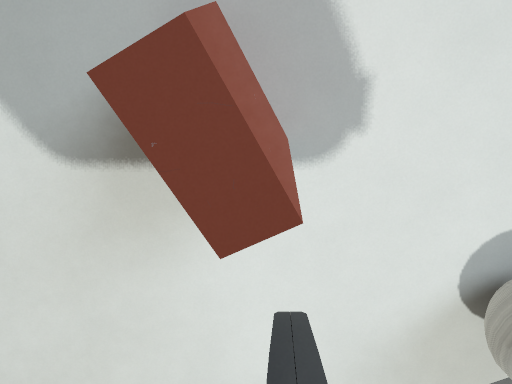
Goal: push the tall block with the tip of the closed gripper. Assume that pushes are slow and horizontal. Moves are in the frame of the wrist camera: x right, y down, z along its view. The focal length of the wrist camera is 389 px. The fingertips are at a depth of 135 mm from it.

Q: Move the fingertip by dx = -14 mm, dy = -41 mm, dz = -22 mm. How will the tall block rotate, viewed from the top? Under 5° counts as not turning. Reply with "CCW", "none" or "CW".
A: none

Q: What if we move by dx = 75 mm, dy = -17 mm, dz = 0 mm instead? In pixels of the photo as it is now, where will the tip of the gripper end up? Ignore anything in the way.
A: [506, 269]
